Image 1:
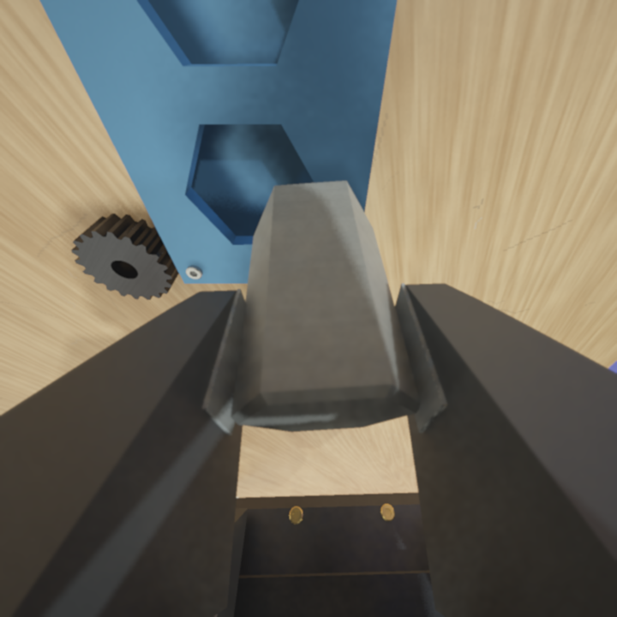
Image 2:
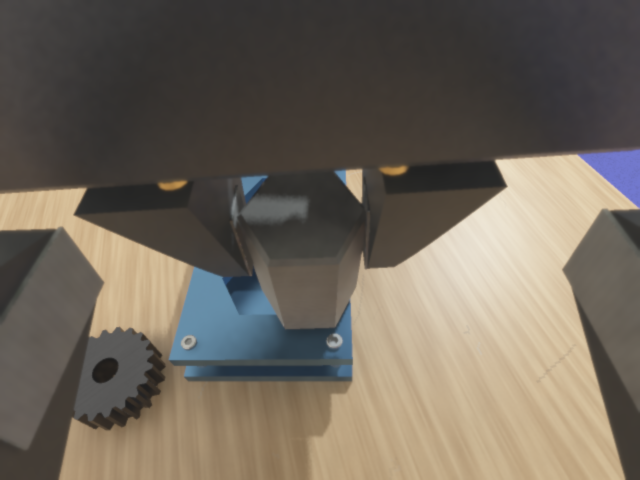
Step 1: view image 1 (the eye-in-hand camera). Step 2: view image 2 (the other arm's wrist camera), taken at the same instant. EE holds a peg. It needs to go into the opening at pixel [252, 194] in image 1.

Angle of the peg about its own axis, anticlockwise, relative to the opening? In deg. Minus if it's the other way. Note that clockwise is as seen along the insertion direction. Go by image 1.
3
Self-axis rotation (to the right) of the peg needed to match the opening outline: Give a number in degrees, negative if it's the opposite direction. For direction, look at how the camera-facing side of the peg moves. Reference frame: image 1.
3
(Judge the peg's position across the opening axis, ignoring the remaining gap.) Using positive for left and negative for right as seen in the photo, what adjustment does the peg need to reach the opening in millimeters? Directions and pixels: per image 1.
+16.5 mm
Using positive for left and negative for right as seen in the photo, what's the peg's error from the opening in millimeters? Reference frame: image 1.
-16.5 mm
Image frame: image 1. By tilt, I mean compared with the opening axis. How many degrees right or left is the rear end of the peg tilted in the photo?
5° right.
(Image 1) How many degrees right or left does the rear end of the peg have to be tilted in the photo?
5° left.
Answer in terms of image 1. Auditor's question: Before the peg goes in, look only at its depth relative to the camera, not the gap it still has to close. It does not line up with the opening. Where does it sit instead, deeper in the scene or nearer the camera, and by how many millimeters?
Deeper in the scene, 3.8 mm
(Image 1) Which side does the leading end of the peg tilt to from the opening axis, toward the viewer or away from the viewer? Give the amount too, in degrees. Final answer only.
toward, 8°
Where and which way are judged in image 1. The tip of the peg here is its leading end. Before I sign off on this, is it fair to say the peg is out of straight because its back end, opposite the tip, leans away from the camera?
Yes
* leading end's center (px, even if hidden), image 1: (313, 229)
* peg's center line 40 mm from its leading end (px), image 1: (324, 381)
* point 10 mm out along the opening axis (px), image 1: (245, 214)
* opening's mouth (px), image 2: (268, 277)
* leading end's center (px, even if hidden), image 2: (309, 290)
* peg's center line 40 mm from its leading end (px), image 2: (303, 225)
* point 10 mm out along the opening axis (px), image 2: (264, 260)
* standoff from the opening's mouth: 3.4 mm
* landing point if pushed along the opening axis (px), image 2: (310, 295)
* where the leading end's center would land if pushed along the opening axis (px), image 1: (313, 222)
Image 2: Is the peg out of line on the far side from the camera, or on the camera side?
On the camera side, 11.3 mm.
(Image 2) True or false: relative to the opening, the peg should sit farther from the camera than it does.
True
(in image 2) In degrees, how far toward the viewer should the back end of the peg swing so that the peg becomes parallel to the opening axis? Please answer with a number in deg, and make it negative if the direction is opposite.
-9
